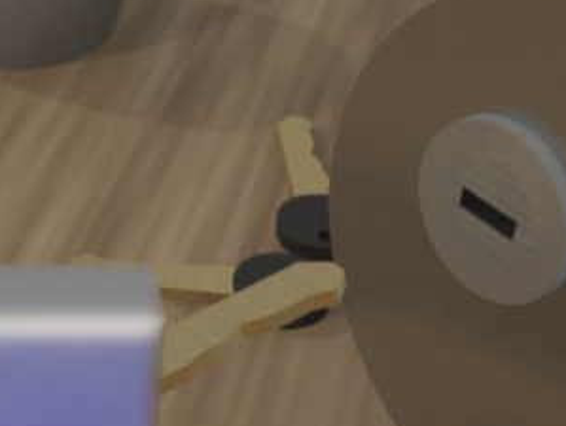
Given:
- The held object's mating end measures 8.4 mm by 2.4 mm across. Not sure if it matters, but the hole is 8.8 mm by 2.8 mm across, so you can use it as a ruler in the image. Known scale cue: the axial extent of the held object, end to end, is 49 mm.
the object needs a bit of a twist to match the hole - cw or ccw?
cw

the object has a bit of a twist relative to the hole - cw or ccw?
ccw

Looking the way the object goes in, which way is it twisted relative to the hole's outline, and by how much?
Counterclockwise, 9°

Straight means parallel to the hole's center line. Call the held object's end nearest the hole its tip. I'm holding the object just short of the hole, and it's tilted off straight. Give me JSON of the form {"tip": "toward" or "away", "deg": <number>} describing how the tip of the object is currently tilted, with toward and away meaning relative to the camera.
{"tip": "toward", "deg": 7}

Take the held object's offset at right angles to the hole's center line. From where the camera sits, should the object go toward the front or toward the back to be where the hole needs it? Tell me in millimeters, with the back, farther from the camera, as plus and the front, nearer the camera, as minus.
-12.1 mm

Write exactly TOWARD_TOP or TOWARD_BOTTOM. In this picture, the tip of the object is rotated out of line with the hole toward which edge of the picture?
TOWARD_TOP

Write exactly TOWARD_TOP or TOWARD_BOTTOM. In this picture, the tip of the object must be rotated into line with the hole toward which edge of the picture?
TOWARD_BOTTOM

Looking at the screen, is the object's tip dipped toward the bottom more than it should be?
No
